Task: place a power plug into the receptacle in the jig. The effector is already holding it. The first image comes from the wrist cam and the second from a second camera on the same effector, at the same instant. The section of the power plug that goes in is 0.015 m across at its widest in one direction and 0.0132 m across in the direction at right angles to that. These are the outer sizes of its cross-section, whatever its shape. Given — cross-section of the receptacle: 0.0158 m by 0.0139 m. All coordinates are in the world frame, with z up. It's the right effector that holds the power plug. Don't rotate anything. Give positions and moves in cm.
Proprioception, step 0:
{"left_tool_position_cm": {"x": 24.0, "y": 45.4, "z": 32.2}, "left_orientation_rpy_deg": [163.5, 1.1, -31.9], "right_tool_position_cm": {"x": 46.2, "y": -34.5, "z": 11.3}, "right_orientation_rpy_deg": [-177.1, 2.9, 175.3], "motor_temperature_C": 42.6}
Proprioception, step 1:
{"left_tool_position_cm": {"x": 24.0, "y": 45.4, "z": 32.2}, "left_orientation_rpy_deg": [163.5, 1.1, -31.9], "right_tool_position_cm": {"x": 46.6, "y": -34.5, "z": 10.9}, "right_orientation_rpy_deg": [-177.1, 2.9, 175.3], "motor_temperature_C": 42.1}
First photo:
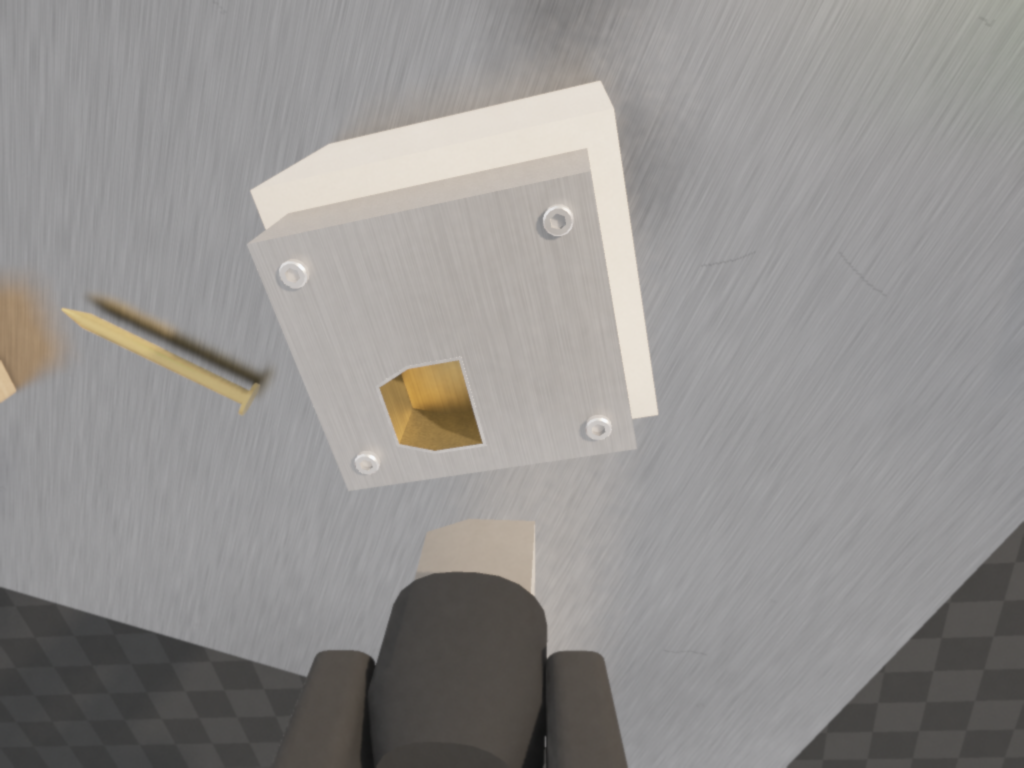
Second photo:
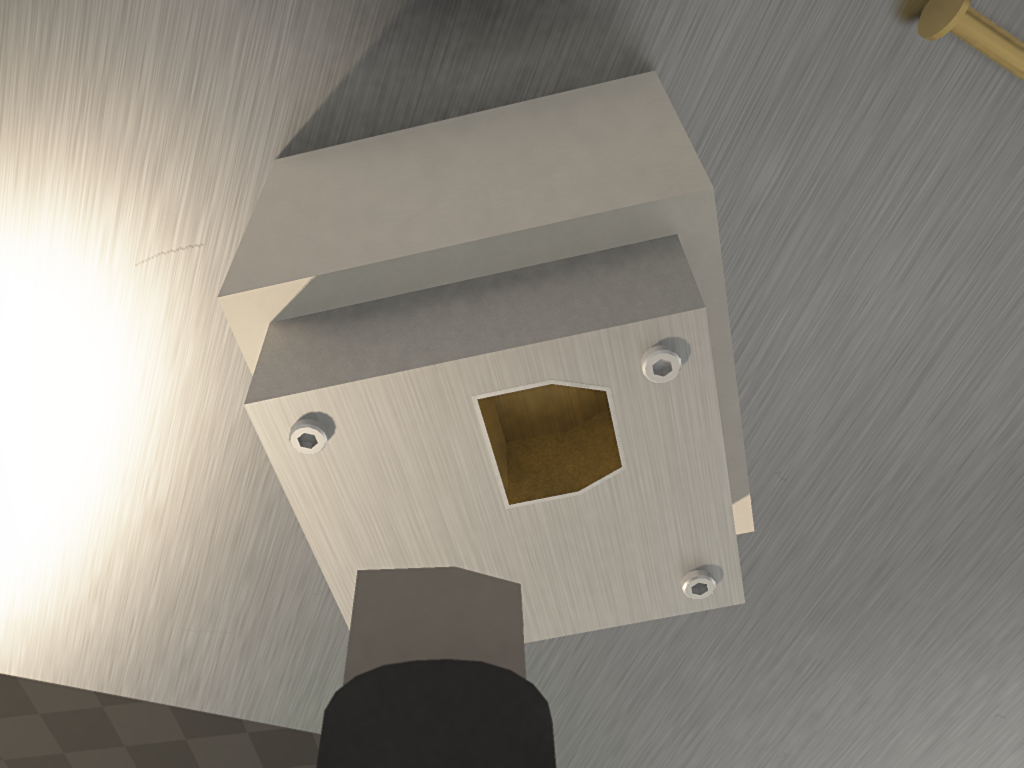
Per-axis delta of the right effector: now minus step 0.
{"x": 0.4, "y": 0.0, "z": -0.4}
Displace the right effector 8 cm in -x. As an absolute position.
{"x": 38.6, "y": -34.5, "z": 10.9}
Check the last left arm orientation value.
[163.5, 1.1, -31.9]
